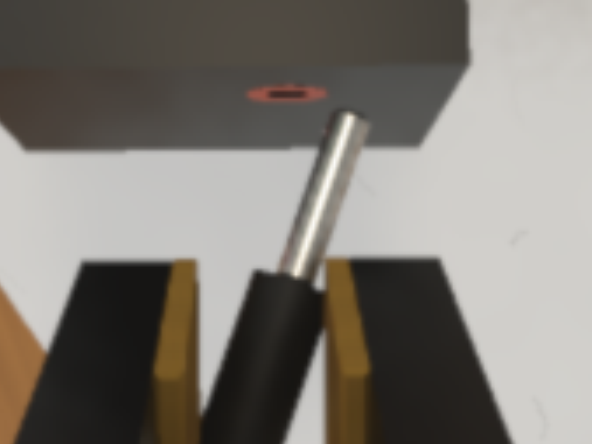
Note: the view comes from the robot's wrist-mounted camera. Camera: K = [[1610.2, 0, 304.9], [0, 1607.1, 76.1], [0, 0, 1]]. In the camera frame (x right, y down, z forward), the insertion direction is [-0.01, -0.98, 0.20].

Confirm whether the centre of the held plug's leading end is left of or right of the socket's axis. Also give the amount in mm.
right, 6.6 mm

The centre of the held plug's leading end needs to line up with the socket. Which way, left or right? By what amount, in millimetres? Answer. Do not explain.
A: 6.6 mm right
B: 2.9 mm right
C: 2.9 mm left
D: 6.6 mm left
D

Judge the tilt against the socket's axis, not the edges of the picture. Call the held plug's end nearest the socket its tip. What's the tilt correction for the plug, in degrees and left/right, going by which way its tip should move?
20° left

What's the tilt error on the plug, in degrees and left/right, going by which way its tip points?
20° right

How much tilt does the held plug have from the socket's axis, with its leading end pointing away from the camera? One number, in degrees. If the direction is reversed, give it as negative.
3

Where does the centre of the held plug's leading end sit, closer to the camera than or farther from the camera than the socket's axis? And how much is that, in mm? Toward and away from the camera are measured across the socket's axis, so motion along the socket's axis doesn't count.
closer, 6.5 mm

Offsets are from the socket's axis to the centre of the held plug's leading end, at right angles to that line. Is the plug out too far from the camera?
No
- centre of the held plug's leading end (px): (352, 113)
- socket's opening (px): (286, 93)
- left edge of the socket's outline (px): (264, 94)
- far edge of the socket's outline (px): (287, 98)
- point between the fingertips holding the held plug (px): (261, 356)
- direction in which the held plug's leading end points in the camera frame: [0.32, -0.92, 0.23]
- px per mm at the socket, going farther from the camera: 1.8
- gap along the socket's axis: 3.4 mm
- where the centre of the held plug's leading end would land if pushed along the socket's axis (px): (351, 80)
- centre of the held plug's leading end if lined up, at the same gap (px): (287, 125)
